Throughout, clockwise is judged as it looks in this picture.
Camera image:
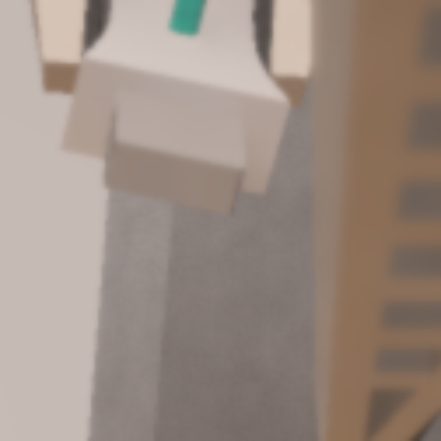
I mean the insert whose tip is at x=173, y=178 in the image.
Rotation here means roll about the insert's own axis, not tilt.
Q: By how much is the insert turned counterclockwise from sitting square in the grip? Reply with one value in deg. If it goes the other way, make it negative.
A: -9

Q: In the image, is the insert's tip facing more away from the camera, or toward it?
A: Toward
